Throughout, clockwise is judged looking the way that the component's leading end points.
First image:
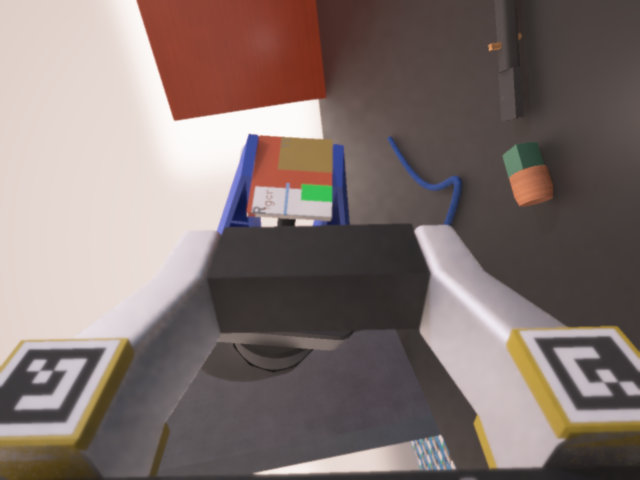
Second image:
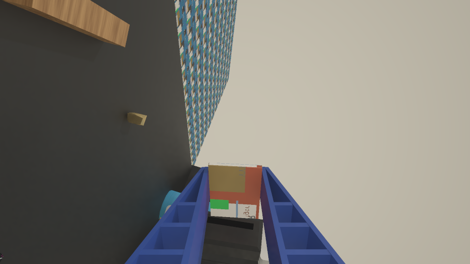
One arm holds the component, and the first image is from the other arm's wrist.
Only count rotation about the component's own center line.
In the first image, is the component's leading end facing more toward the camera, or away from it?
Toward

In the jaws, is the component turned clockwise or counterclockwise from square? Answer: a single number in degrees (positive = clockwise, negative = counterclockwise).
4
